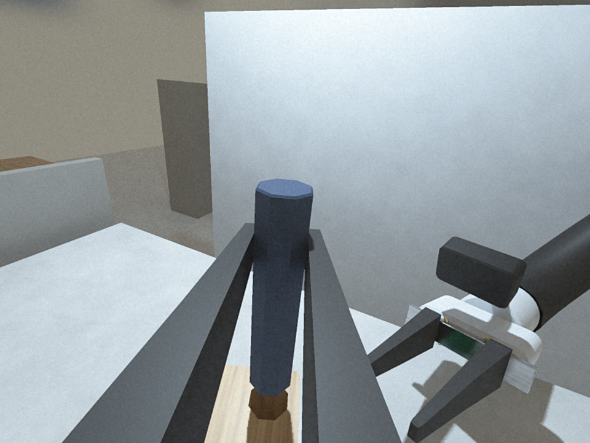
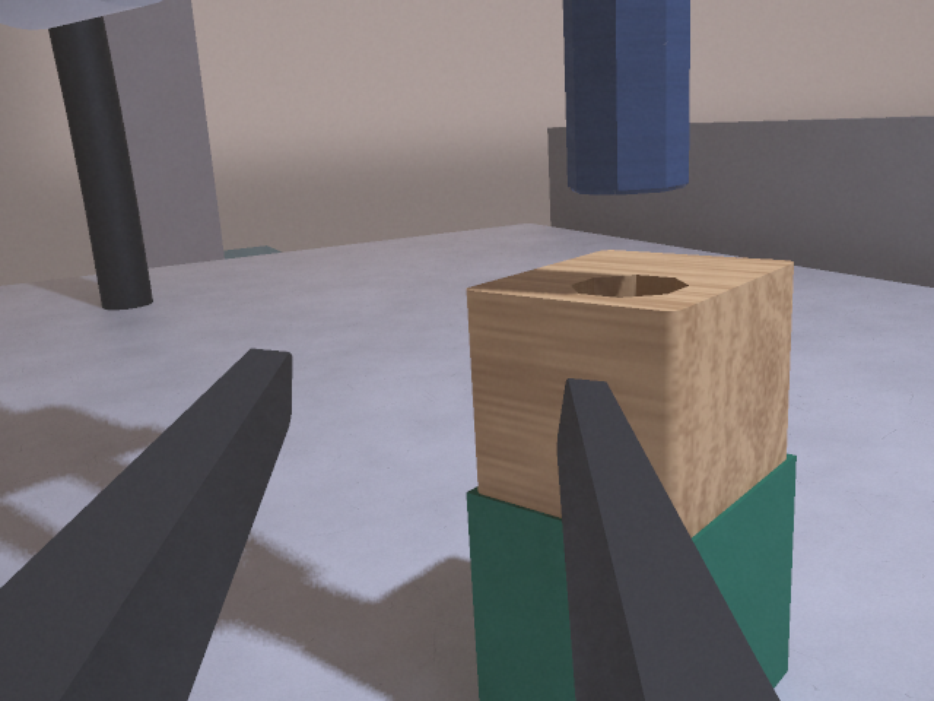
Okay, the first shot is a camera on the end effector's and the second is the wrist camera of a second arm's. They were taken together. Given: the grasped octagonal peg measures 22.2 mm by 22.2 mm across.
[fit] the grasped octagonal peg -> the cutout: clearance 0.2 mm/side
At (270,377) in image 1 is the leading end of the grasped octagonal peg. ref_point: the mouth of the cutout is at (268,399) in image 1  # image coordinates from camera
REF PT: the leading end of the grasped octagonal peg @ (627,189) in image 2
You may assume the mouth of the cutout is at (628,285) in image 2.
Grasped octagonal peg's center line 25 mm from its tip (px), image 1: (273,344)
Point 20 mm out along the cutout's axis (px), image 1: (270,376)
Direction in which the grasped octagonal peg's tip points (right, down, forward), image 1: [-0.09, 0.90, 0.42]
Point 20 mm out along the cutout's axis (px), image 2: (627,186)
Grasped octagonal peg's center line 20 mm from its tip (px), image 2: (626,84)
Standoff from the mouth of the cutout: 19 mm
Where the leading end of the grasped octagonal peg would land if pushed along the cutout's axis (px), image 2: (628,285)
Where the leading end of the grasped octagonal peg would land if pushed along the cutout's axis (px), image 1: (269,399)
